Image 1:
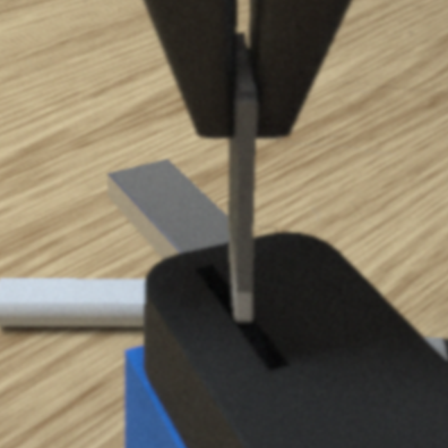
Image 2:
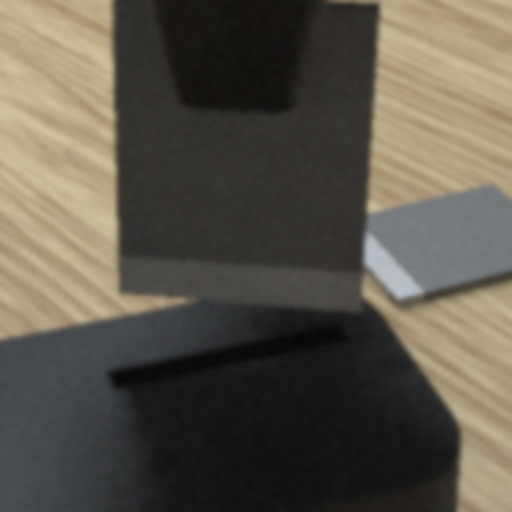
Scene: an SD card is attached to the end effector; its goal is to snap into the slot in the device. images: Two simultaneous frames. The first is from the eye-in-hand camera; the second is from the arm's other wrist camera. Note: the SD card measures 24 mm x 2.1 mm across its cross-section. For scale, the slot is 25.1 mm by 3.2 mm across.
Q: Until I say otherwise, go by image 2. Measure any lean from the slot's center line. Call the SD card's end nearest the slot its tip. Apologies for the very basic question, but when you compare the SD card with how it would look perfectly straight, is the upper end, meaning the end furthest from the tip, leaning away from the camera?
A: Yes
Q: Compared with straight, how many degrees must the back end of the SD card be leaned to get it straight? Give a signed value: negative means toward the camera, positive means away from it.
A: -2°
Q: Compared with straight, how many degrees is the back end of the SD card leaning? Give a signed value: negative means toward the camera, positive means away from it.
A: +2°
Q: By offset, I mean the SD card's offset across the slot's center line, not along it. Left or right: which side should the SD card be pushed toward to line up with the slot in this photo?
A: left
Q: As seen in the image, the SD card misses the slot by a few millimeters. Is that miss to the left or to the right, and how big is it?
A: To the right, 1.1 mm
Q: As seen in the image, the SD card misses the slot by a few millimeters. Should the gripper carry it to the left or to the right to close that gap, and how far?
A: To the left, 1.1 mm
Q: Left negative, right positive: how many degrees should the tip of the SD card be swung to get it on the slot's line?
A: 2°
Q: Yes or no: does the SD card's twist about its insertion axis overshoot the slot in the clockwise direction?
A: Yes
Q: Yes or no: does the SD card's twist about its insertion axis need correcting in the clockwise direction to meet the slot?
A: No
